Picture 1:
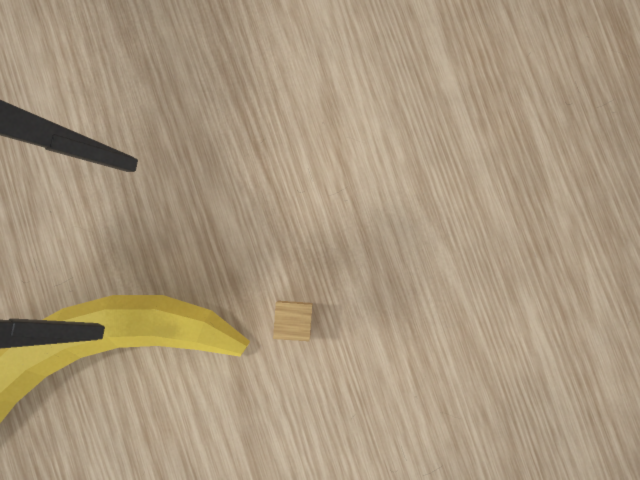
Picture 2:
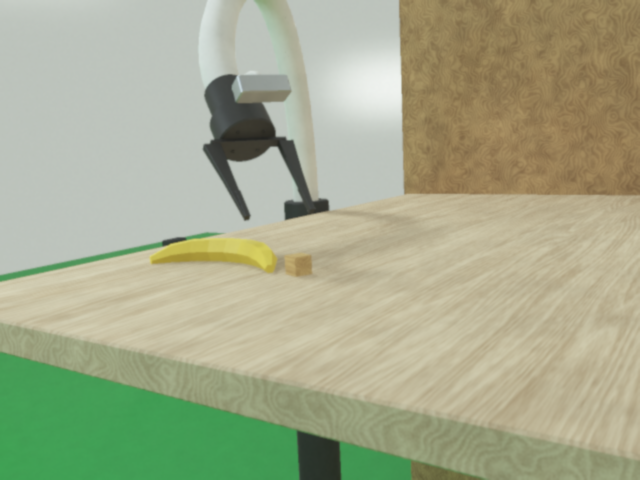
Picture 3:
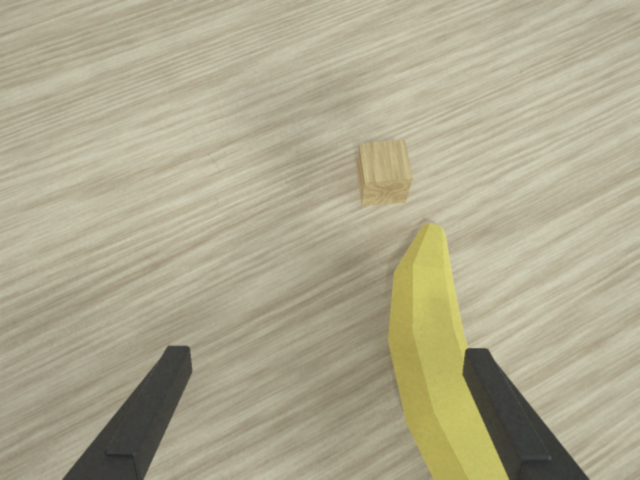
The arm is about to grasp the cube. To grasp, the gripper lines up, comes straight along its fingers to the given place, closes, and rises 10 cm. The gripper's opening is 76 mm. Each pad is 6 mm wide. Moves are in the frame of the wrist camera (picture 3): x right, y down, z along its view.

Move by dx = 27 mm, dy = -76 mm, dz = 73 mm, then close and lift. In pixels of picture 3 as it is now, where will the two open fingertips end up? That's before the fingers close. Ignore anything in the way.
[299, 142] and [473, 143]

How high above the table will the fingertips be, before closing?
18 mm

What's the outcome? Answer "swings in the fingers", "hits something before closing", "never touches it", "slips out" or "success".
success
